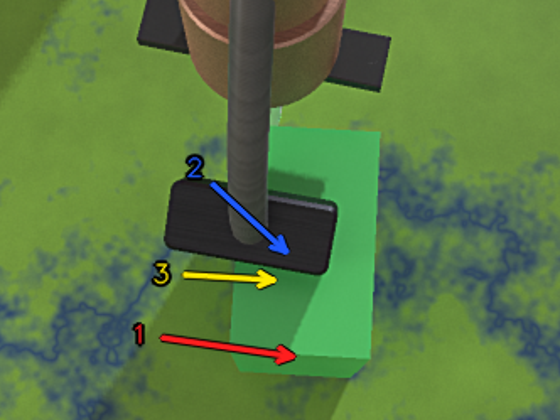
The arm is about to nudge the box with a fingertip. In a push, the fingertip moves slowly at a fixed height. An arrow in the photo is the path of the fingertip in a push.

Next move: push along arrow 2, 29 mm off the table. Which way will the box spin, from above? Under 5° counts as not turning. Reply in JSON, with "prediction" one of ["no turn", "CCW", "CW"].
{"prediction": "CW"}
